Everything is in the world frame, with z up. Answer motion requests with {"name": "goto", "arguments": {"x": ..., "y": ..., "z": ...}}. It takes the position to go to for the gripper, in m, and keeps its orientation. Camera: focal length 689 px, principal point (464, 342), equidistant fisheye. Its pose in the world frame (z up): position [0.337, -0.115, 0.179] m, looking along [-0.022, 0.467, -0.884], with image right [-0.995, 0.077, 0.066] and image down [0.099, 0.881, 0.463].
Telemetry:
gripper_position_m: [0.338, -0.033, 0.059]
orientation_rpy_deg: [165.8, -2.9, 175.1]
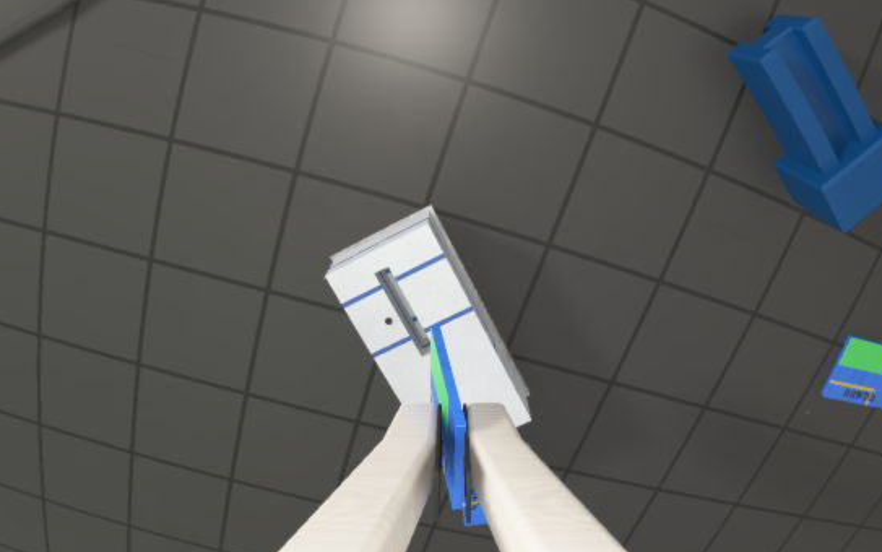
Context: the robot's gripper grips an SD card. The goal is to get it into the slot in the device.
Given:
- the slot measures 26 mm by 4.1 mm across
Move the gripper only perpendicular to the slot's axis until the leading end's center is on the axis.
{"name": "goto", "arguments": {"x": 0.345, "y": -0.038, "z": 0.058}}
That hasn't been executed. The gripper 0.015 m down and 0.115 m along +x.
{"name": "goto", "arguments": {"x": 0.453, "y": -0.033, "z": 0.044}}
